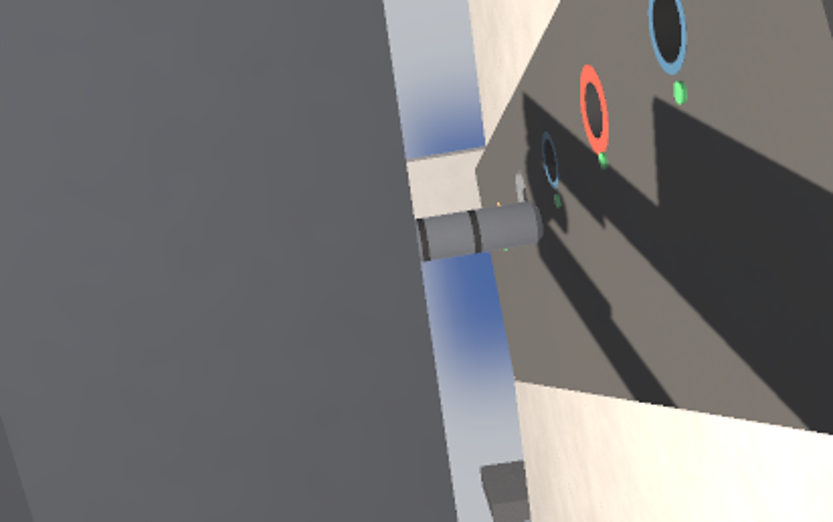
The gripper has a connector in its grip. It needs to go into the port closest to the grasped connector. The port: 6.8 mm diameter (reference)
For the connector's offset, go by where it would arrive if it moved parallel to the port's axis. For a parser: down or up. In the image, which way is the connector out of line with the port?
down

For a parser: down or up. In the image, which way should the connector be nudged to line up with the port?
up

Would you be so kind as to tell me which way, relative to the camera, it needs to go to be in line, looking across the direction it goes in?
Away from the camera
